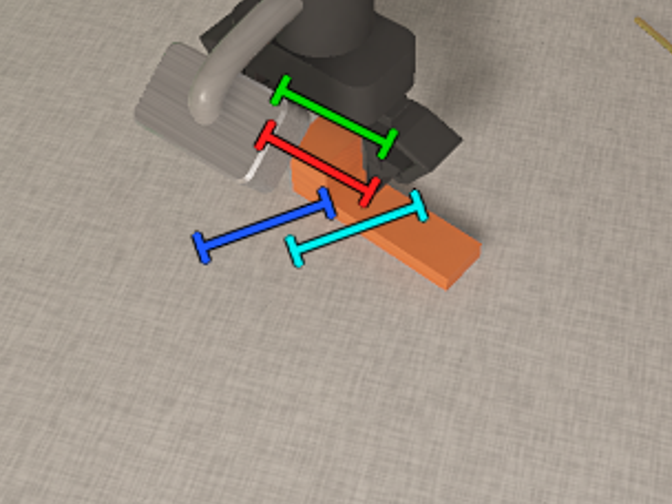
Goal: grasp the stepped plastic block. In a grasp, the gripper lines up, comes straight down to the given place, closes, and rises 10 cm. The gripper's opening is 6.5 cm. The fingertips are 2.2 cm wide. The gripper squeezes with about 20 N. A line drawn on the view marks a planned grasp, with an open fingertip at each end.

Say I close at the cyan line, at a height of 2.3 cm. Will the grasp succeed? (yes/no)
no
